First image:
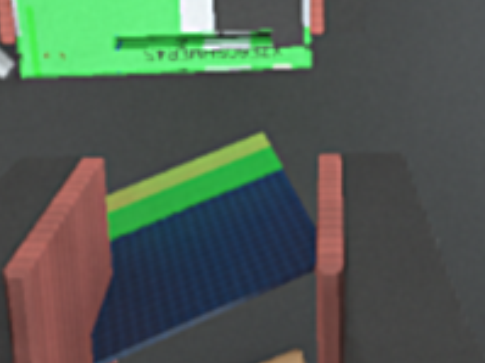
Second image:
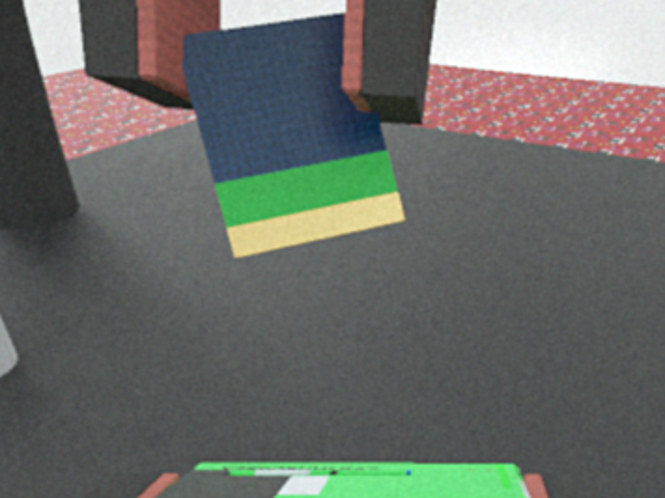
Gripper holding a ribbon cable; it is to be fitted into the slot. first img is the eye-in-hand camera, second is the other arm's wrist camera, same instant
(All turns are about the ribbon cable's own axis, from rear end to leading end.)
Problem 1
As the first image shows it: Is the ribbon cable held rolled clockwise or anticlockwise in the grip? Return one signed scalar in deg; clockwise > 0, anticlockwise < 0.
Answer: -15.4

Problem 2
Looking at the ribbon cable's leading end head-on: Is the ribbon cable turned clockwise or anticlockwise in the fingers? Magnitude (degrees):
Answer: Clockwise, 15.4°

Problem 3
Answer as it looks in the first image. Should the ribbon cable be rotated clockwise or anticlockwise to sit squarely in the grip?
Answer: Clockwise

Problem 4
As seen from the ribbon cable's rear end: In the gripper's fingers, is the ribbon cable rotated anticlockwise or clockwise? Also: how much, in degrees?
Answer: Anticlockwise, 15.4°
